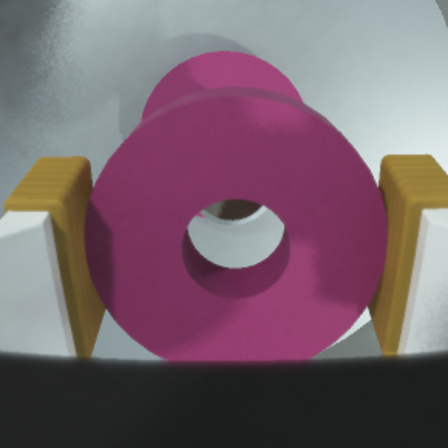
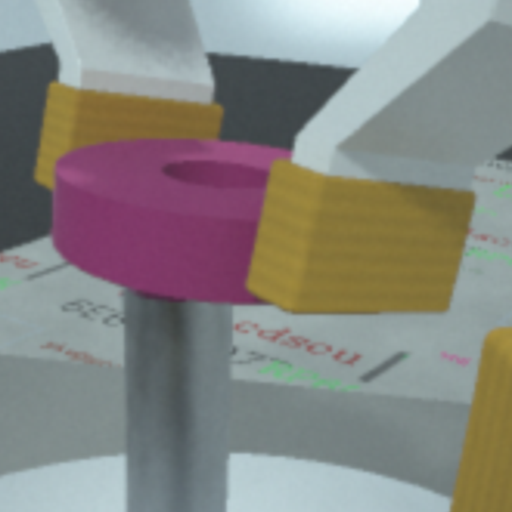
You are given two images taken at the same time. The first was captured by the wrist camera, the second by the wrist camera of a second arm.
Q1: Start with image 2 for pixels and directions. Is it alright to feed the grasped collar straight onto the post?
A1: Not yet. Tilt the grasped collar's tail end 5° left, pivoting on its leading end. Shift the grasped collar 5 mm left and 4 mm to the near side. Then push it straight on.

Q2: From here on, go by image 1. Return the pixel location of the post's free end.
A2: x=232, y=183

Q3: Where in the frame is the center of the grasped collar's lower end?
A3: x=235, y=224

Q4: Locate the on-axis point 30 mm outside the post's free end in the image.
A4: x=241, y=245

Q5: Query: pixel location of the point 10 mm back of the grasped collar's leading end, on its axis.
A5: x=236, y=250

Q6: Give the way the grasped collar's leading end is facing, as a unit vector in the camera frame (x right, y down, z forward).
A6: [-0.01, -0.24, 0.97]

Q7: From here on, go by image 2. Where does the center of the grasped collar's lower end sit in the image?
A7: x=213, y=249

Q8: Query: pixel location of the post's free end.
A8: x=177, y=273

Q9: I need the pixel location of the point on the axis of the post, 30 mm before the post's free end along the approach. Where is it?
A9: x=172, y=39

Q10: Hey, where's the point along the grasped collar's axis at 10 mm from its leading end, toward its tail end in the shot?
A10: x=219, y=174

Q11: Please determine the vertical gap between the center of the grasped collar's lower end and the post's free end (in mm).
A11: 2 mm

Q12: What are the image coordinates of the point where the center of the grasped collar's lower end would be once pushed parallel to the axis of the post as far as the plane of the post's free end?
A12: x=213, y=264

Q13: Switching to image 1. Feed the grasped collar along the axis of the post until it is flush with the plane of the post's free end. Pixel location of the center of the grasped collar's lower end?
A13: x=235, y=220

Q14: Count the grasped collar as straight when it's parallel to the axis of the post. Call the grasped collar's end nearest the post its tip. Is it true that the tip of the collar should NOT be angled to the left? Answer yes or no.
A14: no

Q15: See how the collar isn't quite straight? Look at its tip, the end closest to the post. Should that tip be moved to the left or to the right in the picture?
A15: Left
